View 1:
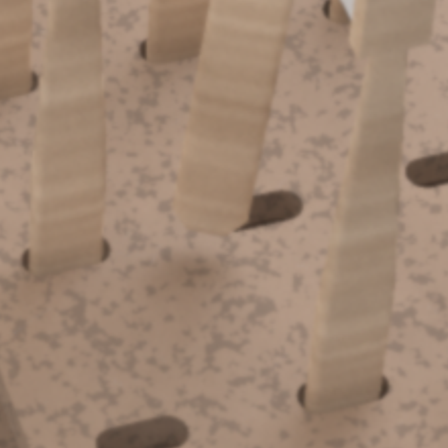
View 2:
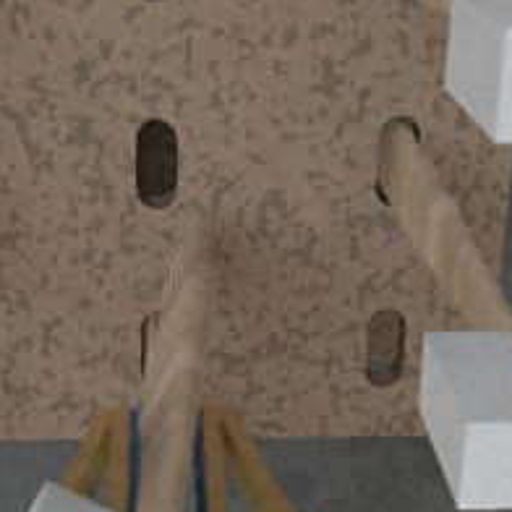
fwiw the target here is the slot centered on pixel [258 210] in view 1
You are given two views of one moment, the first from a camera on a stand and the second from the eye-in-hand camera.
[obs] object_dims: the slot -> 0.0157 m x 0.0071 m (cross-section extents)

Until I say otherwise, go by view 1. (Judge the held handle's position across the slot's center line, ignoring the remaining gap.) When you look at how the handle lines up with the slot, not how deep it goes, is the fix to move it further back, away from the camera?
Yes
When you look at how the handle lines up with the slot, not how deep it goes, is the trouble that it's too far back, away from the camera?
No
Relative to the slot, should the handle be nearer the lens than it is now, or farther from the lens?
Farther
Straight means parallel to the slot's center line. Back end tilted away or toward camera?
away
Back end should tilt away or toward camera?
toward
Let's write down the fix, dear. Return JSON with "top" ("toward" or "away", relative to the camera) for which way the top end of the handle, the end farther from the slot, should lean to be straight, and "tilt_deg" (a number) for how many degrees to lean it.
{"top": "toward", "tilt_deg": 4}
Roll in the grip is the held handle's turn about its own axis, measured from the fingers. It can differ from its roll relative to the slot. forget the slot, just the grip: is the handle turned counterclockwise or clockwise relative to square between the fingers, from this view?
clockwise
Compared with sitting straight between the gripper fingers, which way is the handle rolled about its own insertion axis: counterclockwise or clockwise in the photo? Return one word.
clockwise
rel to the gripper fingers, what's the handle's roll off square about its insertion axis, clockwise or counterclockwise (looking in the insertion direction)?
clockwise
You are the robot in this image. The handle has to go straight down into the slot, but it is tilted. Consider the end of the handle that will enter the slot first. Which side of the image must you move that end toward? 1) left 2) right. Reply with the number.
2
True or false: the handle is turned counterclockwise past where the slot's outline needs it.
False
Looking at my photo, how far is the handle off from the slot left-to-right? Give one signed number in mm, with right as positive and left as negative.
-8.5 mm
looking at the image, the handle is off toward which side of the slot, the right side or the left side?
the left side
